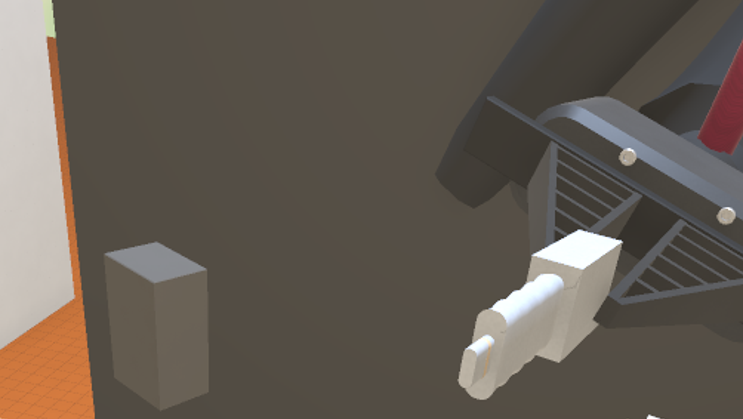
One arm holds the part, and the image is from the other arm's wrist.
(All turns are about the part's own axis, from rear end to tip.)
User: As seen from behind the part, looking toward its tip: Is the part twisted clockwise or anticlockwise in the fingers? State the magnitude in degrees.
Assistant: Clockwise, 17°

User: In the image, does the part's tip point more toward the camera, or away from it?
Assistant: Toward
